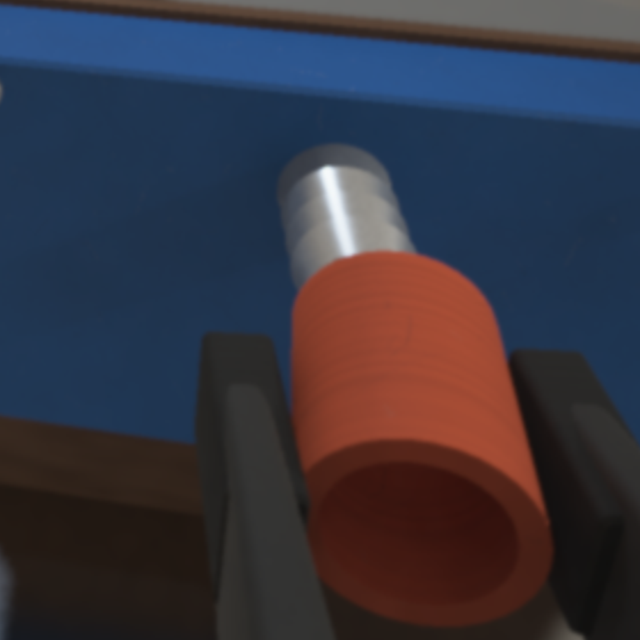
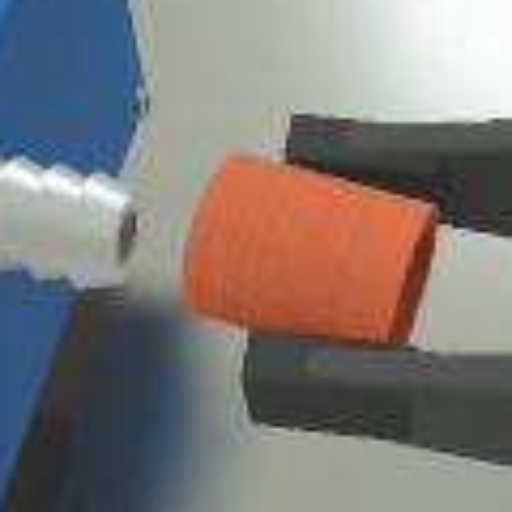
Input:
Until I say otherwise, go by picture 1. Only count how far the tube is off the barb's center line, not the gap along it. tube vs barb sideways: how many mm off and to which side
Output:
2.4 mm, right
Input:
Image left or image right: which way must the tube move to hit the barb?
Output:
Image left
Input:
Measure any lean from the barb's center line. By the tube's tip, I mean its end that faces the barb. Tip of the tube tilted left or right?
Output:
Right
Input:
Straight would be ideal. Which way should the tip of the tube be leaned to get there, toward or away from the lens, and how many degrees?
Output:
Toward the lens, 3°
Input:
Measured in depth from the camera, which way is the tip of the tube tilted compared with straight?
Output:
Away from the camera
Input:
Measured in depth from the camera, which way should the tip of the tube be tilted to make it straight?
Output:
Toward the camera
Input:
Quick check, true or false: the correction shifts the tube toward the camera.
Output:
False
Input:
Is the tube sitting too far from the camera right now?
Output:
No
